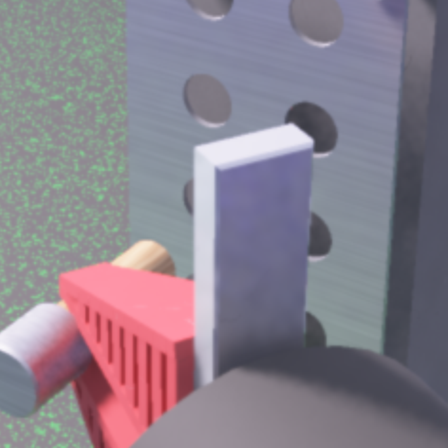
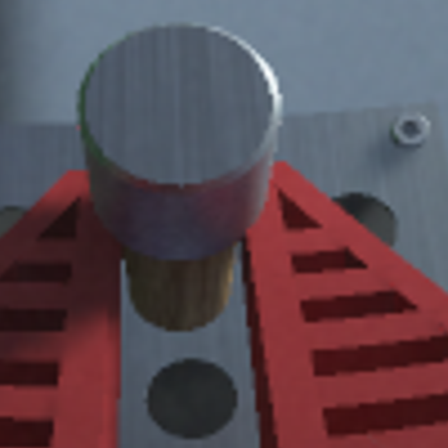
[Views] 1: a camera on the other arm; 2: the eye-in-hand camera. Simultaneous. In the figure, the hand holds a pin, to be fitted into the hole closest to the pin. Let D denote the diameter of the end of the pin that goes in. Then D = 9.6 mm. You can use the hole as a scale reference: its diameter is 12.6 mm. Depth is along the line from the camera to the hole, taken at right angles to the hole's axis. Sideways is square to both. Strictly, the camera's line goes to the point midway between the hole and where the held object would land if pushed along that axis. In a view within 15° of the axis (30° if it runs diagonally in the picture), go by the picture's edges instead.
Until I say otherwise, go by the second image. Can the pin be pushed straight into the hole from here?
Yes. It's lined up and straight, so slide it straight in.
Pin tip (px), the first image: (153, 265)
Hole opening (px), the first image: (310, 129)
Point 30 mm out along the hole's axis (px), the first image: (236, 189)
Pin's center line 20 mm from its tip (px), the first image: (86, 318)
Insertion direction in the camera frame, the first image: [0.56, -0.36, 0.75]
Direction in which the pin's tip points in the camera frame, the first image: [0.56, -0.35, 0.75]
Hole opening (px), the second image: (191, 398)
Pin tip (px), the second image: (179, 286)
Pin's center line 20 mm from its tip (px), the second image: (179, 215)
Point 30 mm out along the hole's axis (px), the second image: (191, 350)
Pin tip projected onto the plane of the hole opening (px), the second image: (184, 404)
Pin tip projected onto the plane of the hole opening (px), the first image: (314, 135)
